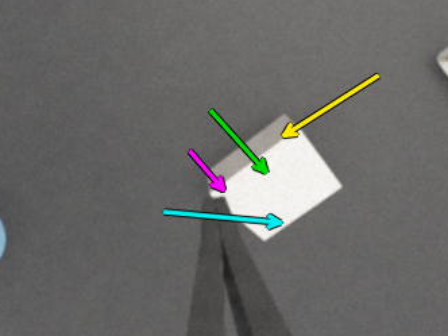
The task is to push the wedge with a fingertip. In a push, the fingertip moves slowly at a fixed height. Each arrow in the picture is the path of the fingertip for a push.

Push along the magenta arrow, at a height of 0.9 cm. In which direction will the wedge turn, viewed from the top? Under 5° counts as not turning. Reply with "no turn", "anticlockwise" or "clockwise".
anticlockwise
